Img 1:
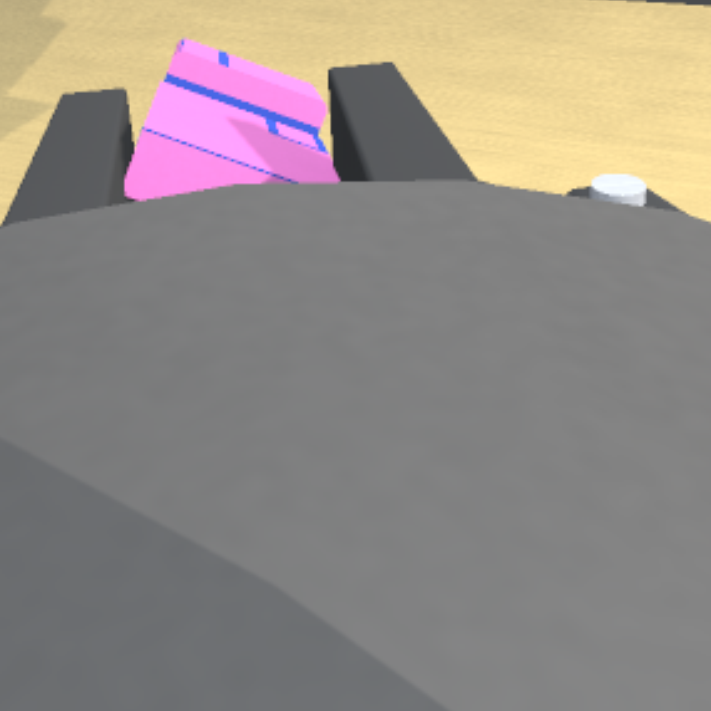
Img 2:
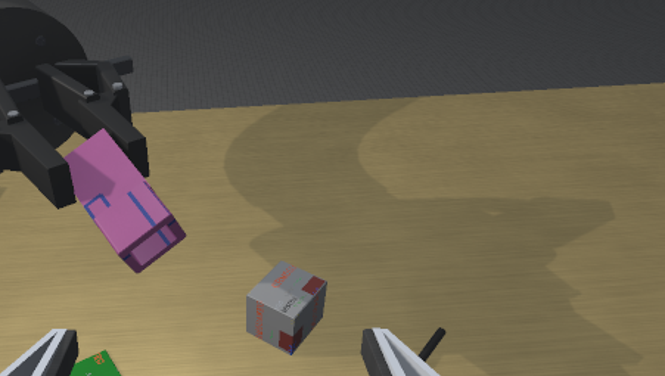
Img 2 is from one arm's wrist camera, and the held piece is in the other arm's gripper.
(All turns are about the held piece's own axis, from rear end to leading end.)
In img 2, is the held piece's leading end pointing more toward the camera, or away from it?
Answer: Toward
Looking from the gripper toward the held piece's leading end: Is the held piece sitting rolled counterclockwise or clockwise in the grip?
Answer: Clockwise
